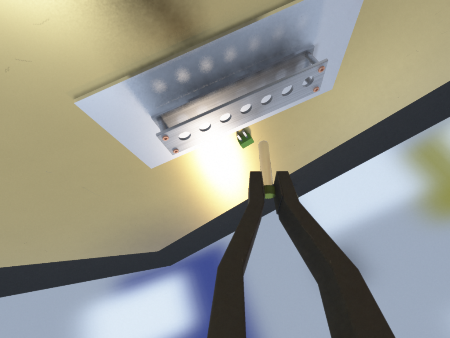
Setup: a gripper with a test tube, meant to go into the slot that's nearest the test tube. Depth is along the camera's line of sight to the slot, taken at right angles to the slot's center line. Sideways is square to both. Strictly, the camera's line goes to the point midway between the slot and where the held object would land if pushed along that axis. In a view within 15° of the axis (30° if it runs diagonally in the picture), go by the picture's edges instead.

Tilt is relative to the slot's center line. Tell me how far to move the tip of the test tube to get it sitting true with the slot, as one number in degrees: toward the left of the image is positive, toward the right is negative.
20°

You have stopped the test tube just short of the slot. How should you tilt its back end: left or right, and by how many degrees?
Right, 20°

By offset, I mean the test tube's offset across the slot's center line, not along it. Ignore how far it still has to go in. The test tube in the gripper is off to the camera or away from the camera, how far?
Away from the camera, 3 mm.

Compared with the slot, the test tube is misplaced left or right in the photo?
Left

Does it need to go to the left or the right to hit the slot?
right

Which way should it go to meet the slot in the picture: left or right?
Right
